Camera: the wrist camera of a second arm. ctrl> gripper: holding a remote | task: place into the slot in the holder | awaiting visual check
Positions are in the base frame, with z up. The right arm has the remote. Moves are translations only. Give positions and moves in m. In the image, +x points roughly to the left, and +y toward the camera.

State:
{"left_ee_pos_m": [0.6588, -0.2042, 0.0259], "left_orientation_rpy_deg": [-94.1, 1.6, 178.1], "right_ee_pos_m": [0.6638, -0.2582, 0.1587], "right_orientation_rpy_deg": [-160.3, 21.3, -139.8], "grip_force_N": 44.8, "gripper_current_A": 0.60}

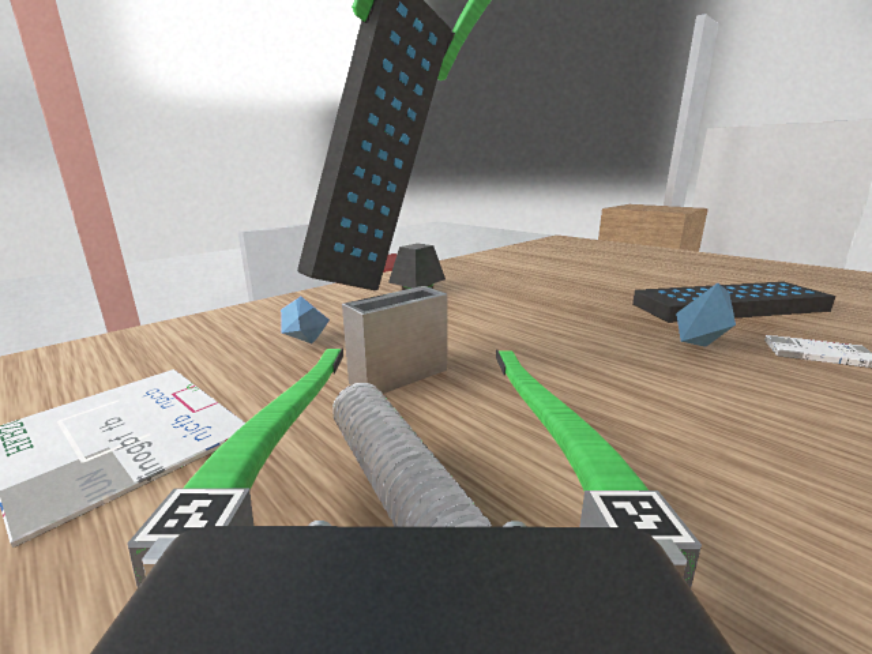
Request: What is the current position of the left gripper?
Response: [0.6588, -0.2042, 0.0259]
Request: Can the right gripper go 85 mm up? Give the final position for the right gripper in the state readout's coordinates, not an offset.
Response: [0.6638, -0.2582, 0.2437]
